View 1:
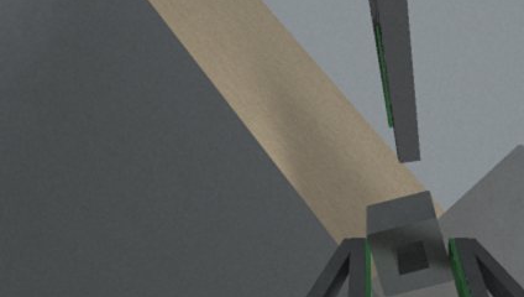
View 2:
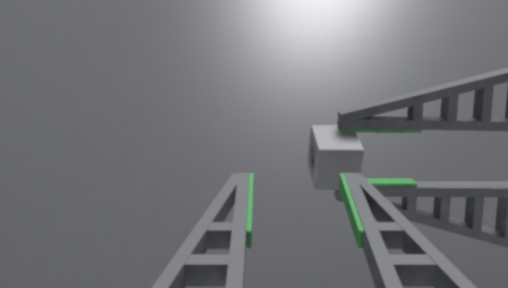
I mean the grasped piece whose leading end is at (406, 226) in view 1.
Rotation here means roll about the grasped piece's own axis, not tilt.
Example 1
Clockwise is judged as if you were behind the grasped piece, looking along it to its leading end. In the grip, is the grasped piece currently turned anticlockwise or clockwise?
anticlockwise
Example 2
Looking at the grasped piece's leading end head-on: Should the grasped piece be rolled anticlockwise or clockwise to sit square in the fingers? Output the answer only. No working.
anticlockwise
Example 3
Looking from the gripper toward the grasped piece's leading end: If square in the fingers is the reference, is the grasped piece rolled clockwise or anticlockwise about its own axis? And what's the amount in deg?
16 degrees anticlockwise
